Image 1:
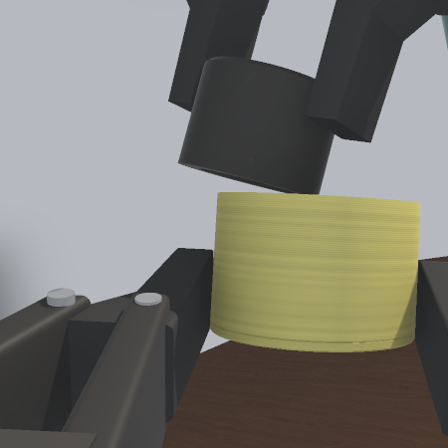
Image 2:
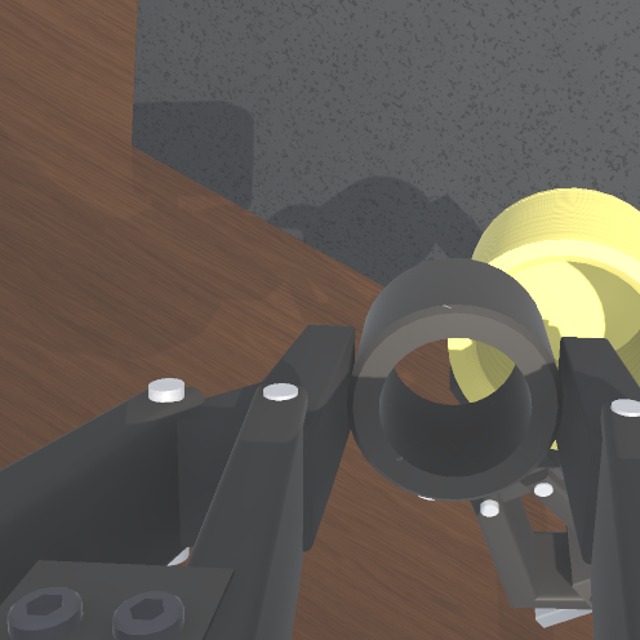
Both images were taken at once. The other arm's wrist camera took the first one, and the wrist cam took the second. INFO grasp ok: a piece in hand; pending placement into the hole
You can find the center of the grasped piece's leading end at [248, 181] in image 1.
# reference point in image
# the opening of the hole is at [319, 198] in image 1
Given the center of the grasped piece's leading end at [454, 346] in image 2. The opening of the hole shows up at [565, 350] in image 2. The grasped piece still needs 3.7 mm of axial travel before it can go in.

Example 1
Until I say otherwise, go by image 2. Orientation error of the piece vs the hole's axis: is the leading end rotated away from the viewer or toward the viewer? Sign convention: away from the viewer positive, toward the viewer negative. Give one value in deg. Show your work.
If it were straight, the piece would be seen about 30° from end-on
It's seen about 23° from end-on
Its rear end leans 30 - 23 = 7° toward the viewer, so its leading end points away from the viewer
=> 7
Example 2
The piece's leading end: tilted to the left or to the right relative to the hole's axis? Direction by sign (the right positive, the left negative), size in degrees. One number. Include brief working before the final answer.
Leading end at [454, 346]
20 mm back along its center line: [455, 391]
If it were straight, that would be at [436, 401]
The difference has a component of 17.1 px to the right
At about 5.75 px/mm, that's 17.1 / 5.75 = 3.0 mm
Its rear end leans asin(3.0 / 20) = 9° that way, so its leading end points to the left
=> -9
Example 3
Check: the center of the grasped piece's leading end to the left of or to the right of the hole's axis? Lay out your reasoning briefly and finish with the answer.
Leading end at [454, 346], hole at [565, 350]
Gap along the axis ≈ 3.7 mm
Pushed straight in, it lands at [457, 337]
Its miss has a component of 108.9 px to the left
Scale that way ≈ 5.06 px/mm
Offset = 108.9 / 5.06 = 21.5 mm
=> left
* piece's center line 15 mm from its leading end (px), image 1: [263, 124]
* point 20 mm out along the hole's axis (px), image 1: [323, 113]
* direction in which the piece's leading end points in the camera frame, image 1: [-0.25, 0.97, -0.05]
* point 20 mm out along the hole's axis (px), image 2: [561, 405]
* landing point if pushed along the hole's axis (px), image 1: [247, 196]
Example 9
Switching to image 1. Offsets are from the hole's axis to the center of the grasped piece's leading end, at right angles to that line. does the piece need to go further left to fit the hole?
no
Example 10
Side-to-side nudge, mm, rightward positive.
17.3 mm
